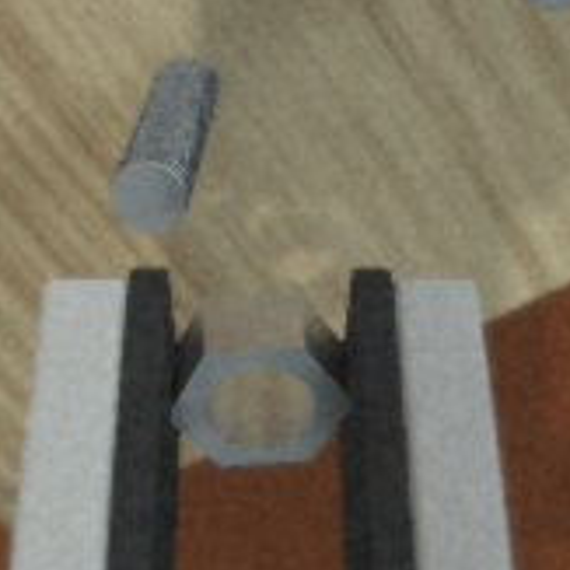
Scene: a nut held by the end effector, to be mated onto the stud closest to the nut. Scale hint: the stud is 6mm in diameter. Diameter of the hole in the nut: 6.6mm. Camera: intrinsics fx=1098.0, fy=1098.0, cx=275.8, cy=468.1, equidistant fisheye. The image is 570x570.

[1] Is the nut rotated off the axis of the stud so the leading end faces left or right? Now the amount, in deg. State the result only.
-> left, 7.8°
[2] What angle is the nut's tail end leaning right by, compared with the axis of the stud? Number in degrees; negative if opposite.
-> +7.8
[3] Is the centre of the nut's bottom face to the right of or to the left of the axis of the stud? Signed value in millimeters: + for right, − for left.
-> +9.2
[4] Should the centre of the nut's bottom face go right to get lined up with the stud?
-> no
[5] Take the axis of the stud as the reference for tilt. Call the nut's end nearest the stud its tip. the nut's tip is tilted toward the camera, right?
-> yes
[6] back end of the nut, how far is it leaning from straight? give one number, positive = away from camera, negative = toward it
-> +7.3°
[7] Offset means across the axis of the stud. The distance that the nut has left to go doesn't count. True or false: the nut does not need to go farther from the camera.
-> True
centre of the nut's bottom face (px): (256, 350)
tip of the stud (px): (148, 199)
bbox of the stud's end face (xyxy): [108, 162, 188, 234]
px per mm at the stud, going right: 14.0
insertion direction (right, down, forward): [0.06, -0.66, 0.75]
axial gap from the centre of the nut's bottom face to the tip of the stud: 13.6 mm
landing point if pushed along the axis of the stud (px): (270, 242)
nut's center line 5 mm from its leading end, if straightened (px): (250, 399)
